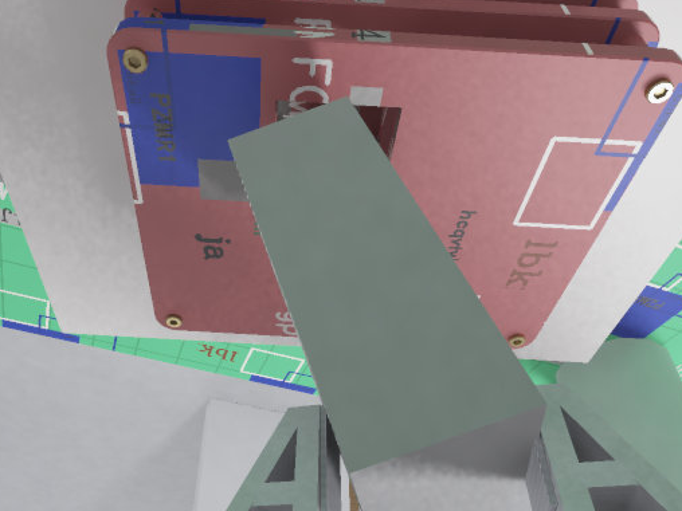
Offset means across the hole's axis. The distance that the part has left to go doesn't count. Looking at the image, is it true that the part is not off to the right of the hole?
Yes
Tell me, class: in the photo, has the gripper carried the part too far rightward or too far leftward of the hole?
It has carried it too far leftward.
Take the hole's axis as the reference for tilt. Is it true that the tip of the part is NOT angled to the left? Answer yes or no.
no
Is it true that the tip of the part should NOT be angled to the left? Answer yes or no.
yes
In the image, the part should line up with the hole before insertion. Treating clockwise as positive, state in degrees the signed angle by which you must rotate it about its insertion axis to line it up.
+16°
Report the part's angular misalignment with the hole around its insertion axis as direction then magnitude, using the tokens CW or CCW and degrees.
CCW 16
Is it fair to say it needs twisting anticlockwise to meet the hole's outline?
No
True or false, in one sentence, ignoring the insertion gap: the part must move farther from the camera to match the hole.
True, it must move farther from the camera.
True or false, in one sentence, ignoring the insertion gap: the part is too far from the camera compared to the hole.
False, it is not too far from the camera.
